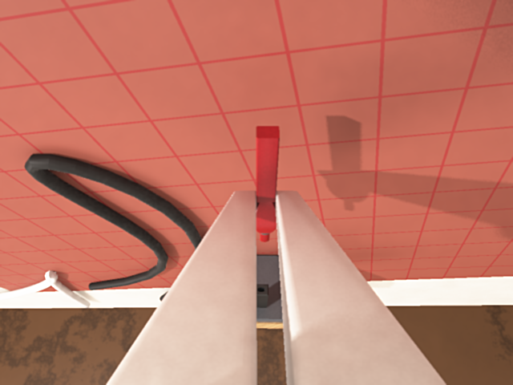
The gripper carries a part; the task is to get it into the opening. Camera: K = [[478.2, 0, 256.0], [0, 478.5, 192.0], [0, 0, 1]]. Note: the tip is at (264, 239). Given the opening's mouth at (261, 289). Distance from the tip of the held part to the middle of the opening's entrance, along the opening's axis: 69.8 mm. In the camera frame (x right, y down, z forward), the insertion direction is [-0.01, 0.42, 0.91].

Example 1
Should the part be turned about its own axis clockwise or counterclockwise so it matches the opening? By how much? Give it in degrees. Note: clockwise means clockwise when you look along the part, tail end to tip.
Unclear from this view: somewhere between 12 degrees clockwise and 22 degrees counterclockwise. A closer look or another angle would help.
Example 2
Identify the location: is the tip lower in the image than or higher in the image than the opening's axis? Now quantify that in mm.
higher, 2 mm
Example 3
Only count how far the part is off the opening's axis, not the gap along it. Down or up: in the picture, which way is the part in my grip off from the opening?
up
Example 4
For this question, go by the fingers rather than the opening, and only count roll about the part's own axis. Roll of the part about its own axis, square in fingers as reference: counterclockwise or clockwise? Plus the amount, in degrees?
Unclear from this view: somewhere between 17 degrees clockwise and 17 degrees counterclockwise. I'd look again from closer, or from another side.
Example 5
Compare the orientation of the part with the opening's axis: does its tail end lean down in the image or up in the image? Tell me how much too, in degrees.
up, 9 degrees
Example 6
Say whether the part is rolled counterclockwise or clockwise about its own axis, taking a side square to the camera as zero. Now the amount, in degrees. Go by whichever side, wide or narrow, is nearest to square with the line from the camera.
Hard to tell from this view: probably between 7 degrees clockwise and 26 degrees counterclockwise. I'd look again from closer, or from another side.
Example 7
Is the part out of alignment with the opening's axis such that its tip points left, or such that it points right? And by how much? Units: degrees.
right, 1 degree
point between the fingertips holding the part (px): (265, 196)
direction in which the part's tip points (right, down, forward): [0.00, 0.56, 0.83]
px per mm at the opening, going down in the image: 2.0
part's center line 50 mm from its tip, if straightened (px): (269, 180)
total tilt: 9 degrees
